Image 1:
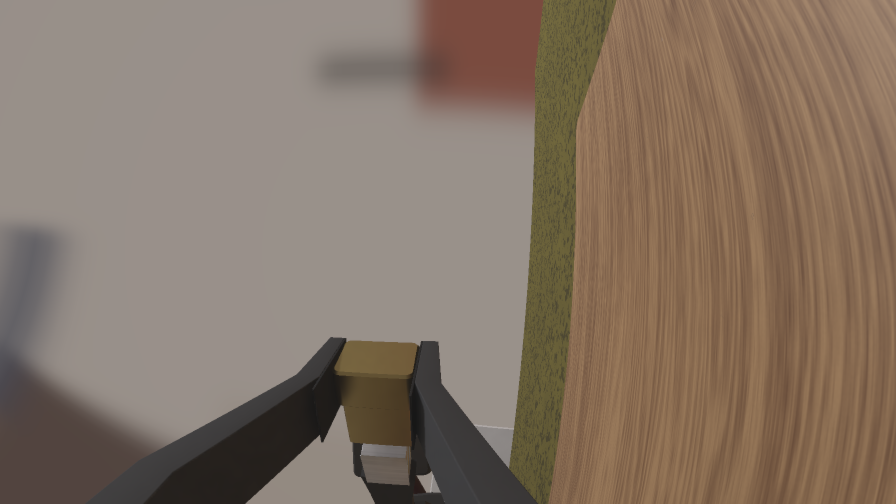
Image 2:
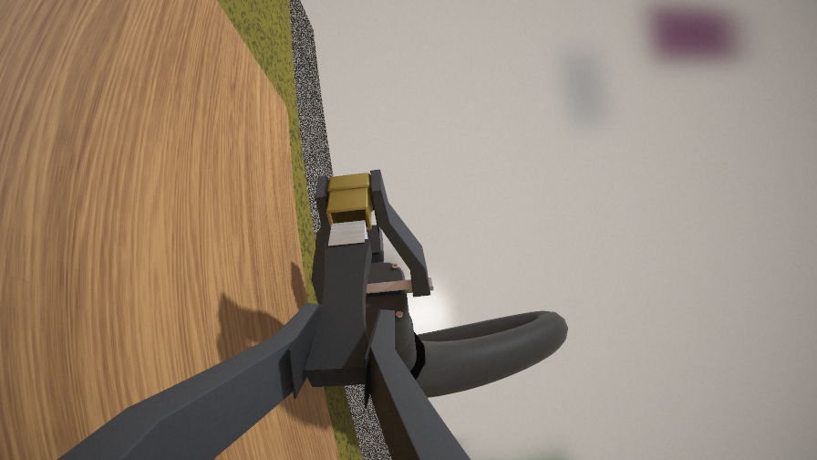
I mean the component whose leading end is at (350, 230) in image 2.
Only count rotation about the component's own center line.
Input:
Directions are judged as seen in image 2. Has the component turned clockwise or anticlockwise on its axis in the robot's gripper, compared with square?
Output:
Anticlockwise
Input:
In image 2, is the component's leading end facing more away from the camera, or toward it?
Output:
Away
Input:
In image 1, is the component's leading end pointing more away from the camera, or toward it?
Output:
Toward
